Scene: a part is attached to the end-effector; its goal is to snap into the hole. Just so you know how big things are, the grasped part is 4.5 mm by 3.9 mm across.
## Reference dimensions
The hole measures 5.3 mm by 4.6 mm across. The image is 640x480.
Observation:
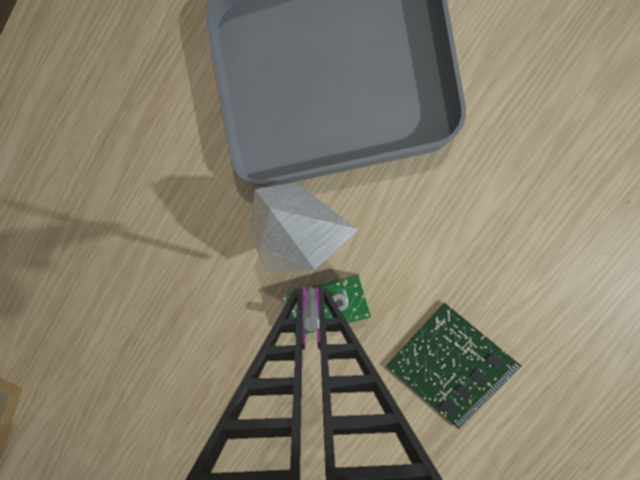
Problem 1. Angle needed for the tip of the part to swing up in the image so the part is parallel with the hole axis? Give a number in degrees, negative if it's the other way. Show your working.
Tip at x=310, y=291
50 mm back along its center line: x=310, y=307
If it were straight, that would be at x=286, y=324
The difference has a component of 16.8 px up in the image
At about 2.91 px/mm, that's 16.8 / 2.91 = 5.8 mm
Its tail end leans asin(5.8 / 50) = 7° that way, so its tip points down in the image
Final answer: 7

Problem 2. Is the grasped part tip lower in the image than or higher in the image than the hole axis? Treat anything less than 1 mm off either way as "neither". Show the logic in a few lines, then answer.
Tip at x=310, y=291, hole at x=338, y=303
Gap along the axis ≈ 22.4 mm
Pushed straight in, it lands at x=316, y=283
Its miss has a component of 19.4 px up in the image
Scale that way ≈ 1.63 px/mm
Offset = 19.4 / 1.63 = 11.9 mm
Final answer: higher

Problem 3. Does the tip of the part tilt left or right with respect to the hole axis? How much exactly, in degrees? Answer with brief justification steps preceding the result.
Tip at x=310, y=291
50 mm back along its center line: x=310, y=307
If it were straight, that would be at x=286, y=324
The difference has a component of 23.6 px right
At about 2.89 px/mm, that's 23.6 / 2.89 = 8.2 mm
Its tail end leans asin(8.2 / 50) = 9° that way, so its tip points left
Final answer: 9° left

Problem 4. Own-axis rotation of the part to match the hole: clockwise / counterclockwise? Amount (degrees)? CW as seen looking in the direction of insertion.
Can't tell exactly from this view: probably between 3° counterclockwise and 35° counterclockwise. A closer look or another angle would help.
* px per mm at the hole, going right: 1.7
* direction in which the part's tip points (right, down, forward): [-0.04, 0.08, 1.00]
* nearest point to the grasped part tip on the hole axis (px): x=336, y=314
